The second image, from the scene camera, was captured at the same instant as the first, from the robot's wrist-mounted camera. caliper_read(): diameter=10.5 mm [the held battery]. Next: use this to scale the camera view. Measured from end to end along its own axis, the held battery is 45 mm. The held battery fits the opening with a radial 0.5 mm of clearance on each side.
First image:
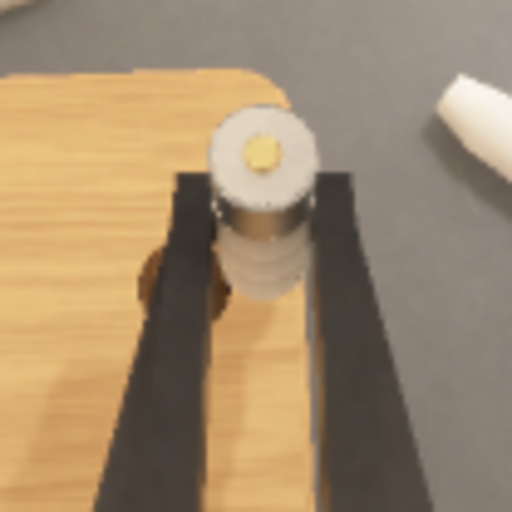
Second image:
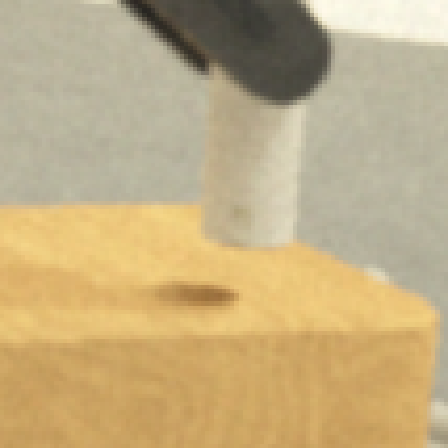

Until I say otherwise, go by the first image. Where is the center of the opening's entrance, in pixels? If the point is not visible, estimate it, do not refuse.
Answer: (184, 286)
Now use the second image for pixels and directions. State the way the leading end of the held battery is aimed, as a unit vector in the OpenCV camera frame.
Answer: [-0.06, 0.95, 0.30]
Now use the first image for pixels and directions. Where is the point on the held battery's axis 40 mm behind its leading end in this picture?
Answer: (262, 167)
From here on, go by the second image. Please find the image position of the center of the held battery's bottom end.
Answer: (245, 240)
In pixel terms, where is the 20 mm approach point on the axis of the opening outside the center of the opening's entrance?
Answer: (203, 121)
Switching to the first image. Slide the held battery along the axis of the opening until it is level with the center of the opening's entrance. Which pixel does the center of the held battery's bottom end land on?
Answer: (264, 270)
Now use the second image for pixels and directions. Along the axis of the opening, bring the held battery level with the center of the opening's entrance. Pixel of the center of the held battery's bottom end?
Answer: (239, 312)
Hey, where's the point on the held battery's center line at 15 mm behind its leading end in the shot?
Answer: (255, 106)
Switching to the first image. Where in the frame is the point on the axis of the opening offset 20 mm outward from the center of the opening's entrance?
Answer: (175, 250)
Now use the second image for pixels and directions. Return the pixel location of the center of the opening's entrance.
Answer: (191, 293)
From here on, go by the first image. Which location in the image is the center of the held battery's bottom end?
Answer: (264, 256)
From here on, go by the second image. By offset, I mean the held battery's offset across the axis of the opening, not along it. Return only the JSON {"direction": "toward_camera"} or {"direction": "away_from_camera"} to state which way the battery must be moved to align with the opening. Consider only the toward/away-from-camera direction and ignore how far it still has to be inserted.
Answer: {"direction": "away_from_camera"}
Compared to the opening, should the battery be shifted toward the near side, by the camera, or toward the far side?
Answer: Toward the far side, 8 mm.
